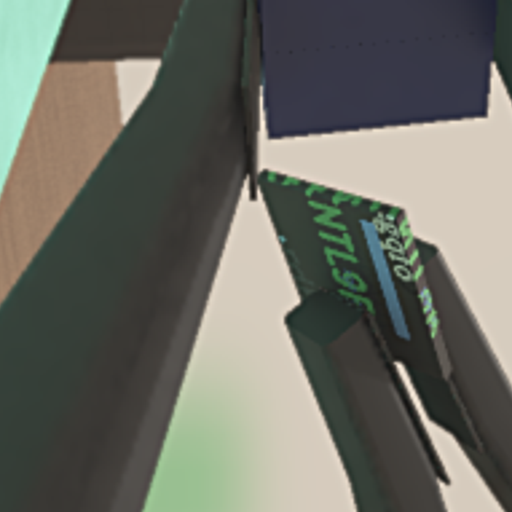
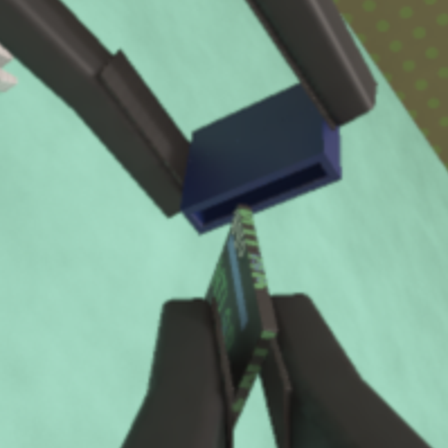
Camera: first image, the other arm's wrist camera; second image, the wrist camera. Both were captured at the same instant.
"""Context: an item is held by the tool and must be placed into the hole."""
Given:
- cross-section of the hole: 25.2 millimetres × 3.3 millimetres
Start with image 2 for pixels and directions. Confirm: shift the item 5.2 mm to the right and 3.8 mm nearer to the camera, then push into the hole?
No. Swing the item's tail end 8° to the left and 11° further from the camera, pivoting on its leading end. Turn it 41° clockwise, as seen from its tail end. Then make that move, and guide it straight in.
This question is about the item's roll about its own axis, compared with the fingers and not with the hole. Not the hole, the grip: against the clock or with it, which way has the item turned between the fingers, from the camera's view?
with
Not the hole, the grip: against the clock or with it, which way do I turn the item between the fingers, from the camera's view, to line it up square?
against
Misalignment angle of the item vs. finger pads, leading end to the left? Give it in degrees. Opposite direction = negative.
1
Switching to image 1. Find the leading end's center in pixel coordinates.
[326, 191]
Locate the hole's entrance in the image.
[373, 110]
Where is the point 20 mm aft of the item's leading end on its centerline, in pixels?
[360, 293]
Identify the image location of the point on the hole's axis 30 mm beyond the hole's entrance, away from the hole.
[371, 269]
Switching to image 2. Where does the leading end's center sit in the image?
[222, 264]
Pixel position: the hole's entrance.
[258, 196]
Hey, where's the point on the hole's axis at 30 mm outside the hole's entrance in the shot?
[250, 325]
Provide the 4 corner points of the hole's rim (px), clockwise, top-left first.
[192, 214], [319, 163], [328, 176], [202, 226]
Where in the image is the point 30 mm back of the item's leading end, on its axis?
[240, 386]
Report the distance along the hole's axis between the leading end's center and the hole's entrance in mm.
13.9 mm
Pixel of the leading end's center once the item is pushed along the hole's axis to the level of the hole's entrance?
[227, 209]
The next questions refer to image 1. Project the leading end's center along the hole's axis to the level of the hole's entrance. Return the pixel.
[325, 114]
